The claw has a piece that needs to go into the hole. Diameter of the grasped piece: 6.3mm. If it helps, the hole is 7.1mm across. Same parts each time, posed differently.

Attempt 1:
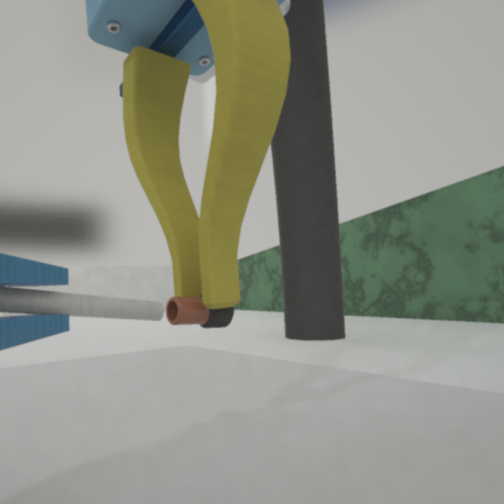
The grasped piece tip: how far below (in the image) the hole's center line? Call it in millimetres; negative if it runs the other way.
0.1
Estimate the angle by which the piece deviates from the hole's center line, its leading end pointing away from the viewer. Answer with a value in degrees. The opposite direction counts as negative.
5
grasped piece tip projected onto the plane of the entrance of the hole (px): [179, 311]

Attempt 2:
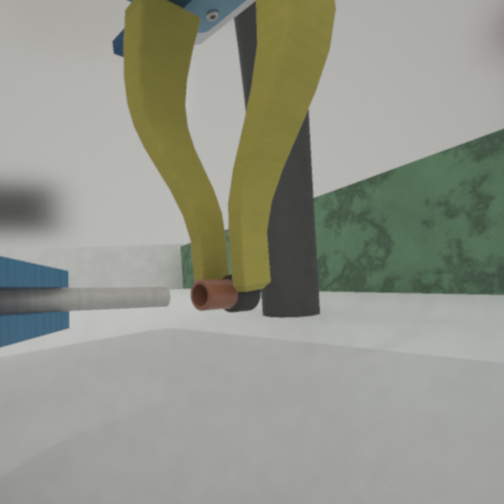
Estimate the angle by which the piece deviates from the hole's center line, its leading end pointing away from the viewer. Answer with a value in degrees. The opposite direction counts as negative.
-10
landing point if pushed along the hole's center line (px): [187, 295]

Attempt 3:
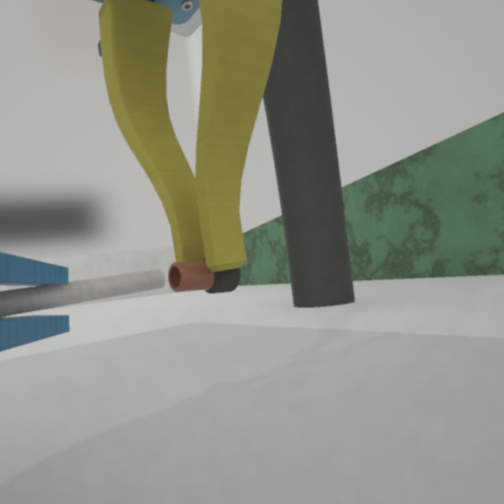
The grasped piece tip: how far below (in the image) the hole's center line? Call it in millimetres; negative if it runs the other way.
0.1
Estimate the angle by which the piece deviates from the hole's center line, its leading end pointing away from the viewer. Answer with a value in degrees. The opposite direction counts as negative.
4
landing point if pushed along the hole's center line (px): [172, 277]

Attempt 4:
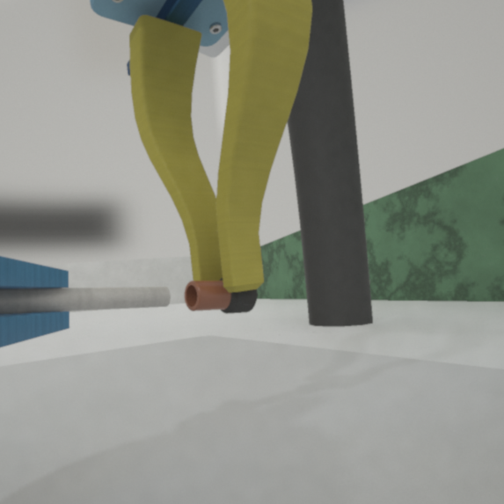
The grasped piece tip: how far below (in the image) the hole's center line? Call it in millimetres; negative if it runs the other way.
0.0
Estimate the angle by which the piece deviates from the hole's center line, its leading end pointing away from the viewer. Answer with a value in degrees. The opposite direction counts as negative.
0
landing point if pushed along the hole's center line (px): [191, 295]

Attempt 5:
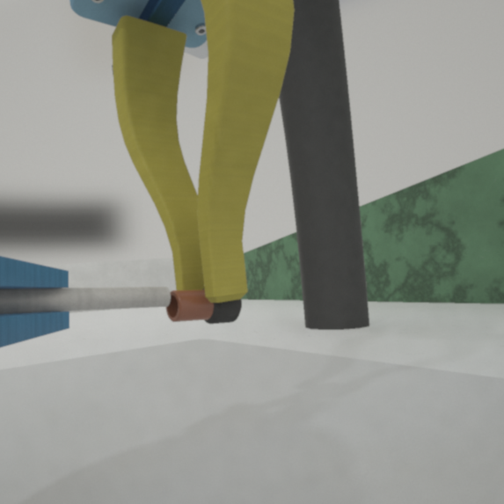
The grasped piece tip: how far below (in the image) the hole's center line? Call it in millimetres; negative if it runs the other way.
-3.1
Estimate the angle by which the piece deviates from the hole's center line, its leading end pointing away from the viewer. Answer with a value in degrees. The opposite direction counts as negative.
0
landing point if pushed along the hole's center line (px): [172, 296]

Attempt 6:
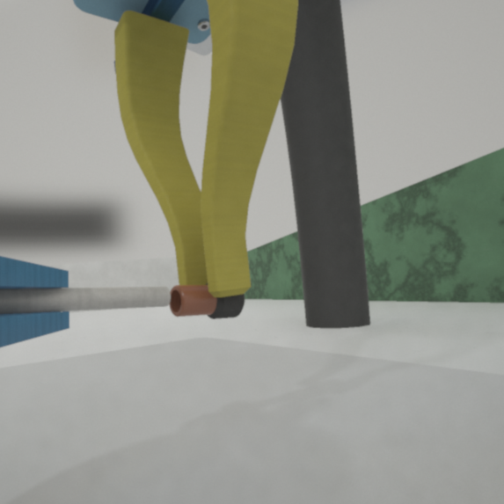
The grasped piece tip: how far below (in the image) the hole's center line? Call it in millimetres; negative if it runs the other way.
-1.5
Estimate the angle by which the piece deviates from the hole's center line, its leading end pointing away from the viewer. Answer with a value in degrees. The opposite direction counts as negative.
0
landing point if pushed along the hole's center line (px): [174, 296]

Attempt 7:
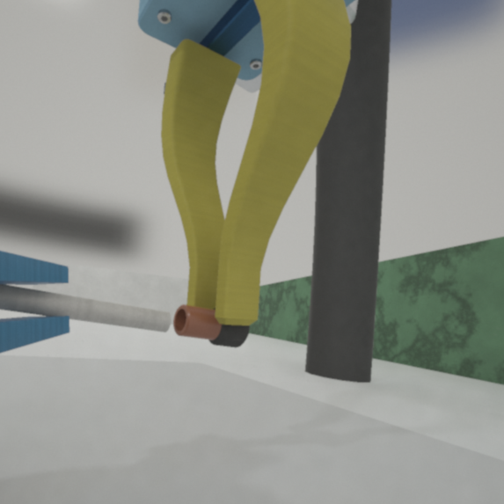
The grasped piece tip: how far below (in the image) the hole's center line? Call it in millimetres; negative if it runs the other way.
1.3
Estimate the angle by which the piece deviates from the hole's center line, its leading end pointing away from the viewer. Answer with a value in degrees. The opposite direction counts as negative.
-2
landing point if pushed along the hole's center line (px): [179, 324]

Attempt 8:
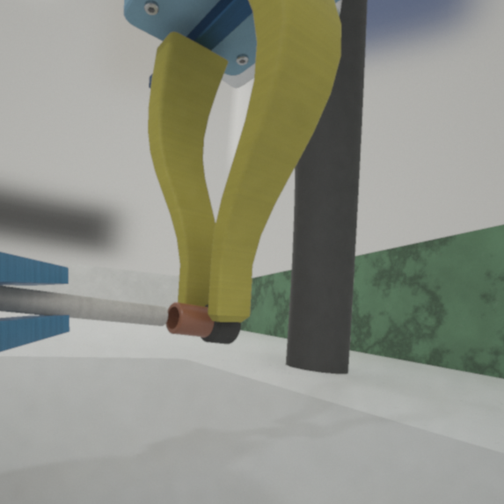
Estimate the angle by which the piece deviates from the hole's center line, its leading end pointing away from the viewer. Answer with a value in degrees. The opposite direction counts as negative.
1
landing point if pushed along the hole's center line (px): [167, 317]
